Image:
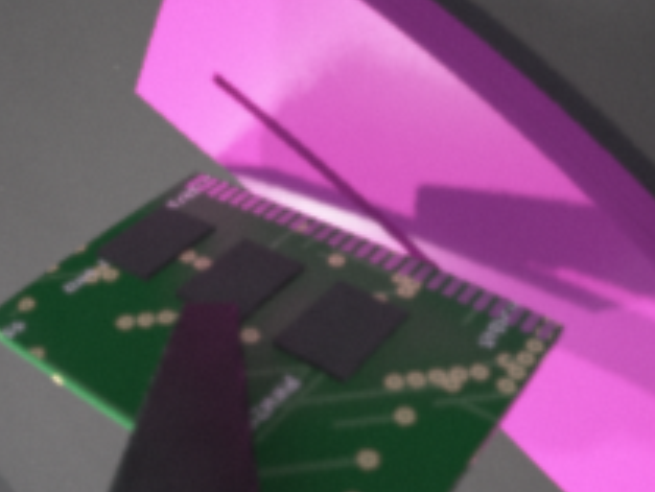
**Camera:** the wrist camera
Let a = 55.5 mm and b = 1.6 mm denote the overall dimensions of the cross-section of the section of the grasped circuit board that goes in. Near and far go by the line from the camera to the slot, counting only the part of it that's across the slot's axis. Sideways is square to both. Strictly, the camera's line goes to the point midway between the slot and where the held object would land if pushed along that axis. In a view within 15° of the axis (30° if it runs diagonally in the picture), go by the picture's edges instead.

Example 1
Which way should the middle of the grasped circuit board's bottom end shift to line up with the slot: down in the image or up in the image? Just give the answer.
Up
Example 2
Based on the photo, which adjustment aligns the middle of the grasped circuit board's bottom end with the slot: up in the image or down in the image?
Up
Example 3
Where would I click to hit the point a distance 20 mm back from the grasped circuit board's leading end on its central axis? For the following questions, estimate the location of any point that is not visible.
(258, 326)
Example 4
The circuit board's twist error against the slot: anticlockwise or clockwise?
The twist error is anticlockwise.
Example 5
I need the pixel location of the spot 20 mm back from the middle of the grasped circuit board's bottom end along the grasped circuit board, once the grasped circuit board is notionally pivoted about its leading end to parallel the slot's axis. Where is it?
(261, 322)
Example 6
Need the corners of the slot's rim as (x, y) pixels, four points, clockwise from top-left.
(217, 72), (532, 357), (523, 364), (213, 82)
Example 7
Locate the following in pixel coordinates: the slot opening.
(369, 209)
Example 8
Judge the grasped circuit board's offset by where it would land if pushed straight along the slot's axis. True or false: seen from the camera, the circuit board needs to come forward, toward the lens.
True
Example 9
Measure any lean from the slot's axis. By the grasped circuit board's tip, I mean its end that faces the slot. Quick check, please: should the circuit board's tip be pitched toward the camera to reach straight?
No
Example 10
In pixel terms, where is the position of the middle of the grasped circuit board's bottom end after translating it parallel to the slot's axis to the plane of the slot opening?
(372, 229)
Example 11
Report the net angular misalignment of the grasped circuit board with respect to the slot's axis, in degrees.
3 degrees
